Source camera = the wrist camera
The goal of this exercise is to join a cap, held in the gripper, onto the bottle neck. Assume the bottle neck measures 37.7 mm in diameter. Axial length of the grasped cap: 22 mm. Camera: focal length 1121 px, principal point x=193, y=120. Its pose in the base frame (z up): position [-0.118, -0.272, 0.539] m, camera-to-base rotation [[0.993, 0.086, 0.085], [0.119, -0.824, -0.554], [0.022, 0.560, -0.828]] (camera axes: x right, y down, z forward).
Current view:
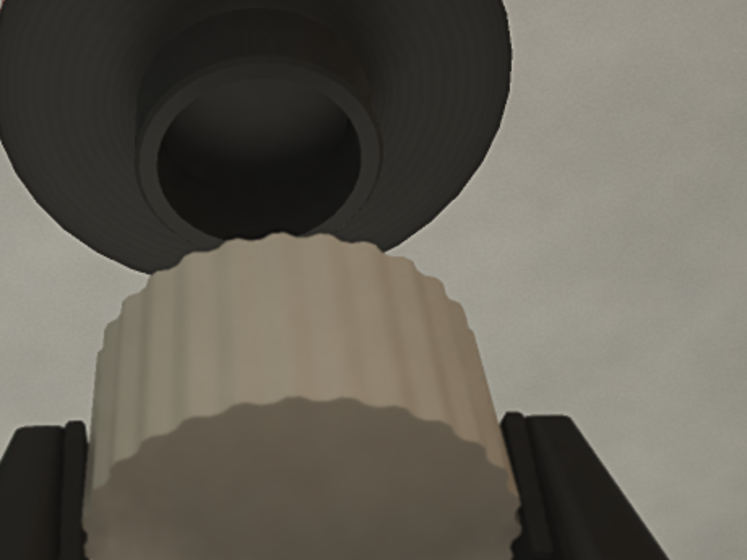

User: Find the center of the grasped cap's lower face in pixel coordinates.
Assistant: x=285, y=374
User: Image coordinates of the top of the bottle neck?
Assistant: x=259, y=165
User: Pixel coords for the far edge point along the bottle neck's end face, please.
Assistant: x=270, y=255
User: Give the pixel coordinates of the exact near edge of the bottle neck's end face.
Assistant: x=247, y=63
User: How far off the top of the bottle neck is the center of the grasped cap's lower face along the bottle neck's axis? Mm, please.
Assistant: 43.6 mm
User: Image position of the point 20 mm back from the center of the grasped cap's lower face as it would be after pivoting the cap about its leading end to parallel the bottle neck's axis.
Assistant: x=303, y=520
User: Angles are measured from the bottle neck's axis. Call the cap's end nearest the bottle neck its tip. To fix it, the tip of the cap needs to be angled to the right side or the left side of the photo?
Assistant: It needs to be angled to the left side.
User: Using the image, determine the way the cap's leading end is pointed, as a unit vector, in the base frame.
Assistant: [0.02, 0.04, -1.00]
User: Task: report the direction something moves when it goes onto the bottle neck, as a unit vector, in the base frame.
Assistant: [0.00, 0.00, -1.00]
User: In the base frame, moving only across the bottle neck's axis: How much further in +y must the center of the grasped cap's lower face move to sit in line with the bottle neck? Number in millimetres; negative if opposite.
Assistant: -1.6
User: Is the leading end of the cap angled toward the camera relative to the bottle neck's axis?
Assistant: yes
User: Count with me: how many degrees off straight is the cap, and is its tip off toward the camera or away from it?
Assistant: 2 degrees, toward the camera.
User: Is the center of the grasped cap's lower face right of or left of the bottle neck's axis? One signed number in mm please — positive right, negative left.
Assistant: +0.2
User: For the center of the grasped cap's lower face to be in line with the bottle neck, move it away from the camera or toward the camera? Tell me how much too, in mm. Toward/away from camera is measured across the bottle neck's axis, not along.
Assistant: away, 1.6 mm
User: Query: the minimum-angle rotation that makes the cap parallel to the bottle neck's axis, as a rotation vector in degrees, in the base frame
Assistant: [-2, 1, 0]
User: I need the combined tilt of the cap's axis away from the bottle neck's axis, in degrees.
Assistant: 2 degrees
